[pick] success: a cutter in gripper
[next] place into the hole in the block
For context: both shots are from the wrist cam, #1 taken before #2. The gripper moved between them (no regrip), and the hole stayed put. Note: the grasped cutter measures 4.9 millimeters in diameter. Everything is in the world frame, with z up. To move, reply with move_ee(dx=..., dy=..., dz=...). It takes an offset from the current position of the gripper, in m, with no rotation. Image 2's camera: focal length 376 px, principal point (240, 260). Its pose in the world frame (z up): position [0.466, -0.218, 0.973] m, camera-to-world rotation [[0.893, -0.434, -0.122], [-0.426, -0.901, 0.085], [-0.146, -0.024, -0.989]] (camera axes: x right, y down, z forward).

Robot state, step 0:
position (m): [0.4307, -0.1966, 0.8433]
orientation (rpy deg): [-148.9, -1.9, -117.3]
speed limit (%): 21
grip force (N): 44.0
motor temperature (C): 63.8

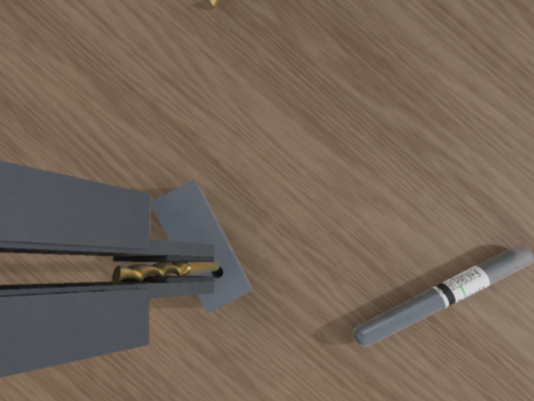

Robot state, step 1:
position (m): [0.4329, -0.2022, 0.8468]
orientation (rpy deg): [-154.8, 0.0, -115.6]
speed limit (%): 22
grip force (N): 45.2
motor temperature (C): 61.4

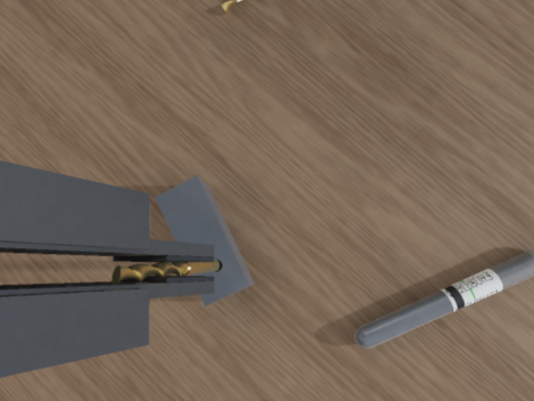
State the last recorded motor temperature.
61.4 C
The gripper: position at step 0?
[0.4307, -0.1966, 0.8433]
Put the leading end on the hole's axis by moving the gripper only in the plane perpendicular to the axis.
move_ee(dx=-0.0006, dy=0.0003, dz=0.0000)
